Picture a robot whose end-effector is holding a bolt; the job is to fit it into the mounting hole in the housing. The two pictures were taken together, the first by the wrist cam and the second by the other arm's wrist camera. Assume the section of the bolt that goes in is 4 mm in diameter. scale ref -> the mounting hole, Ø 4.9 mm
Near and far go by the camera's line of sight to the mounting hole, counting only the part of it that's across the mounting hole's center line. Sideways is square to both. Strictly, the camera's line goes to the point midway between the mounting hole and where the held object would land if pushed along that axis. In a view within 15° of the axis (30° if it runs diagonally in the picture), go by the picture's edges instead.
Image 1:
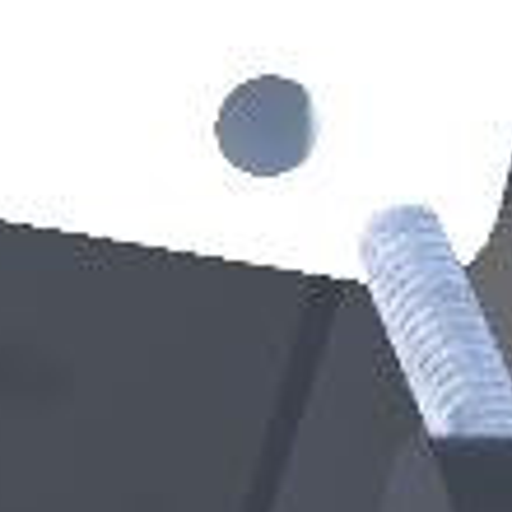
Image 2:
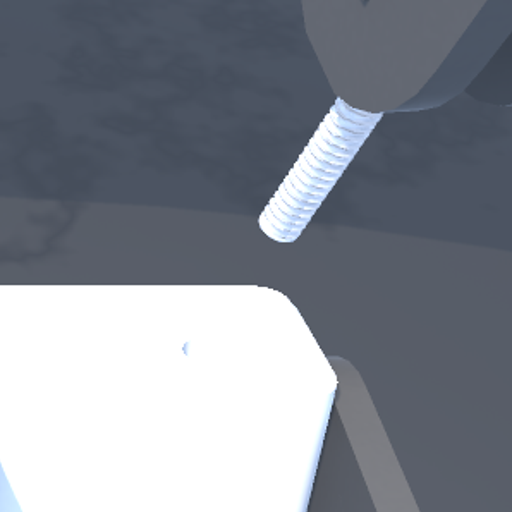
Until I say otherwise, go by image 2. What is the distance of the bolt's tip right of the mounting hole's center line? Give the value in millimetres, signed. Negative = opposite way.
4

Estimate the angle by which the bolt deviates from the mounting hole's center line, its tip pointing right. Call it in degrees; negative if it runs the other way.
-18

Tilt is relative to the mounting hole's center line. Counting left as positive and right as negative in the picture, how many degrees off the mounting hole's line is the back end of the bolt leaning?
-18°

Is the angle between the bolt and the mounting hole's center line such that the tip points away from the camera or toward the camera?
Away
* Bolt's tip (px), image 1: (397, 236)
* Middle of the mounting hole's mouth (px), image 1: (268, 126)
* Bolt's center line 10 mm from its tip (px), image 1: (460, 383)
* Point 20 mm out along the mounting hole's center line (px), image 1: (325, 251)
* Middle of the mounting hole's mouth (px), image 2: (208, 351)
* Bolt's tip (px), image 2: (277, 227)
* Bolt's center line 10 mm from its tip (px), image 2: (331, 148)
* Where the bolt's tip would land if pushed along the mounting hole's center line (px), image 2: (252, 354)
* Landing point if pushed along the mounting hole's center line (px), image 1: (353, 152)

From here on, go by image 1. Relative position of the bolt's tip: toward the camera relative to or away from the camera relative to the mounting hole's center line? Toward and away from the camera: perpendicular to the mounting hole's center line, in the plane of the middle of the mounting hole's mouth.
Away

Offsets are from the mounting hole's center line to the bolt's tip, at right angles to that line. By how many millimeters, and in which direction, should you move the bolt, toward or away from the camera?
3 mm toward the camera
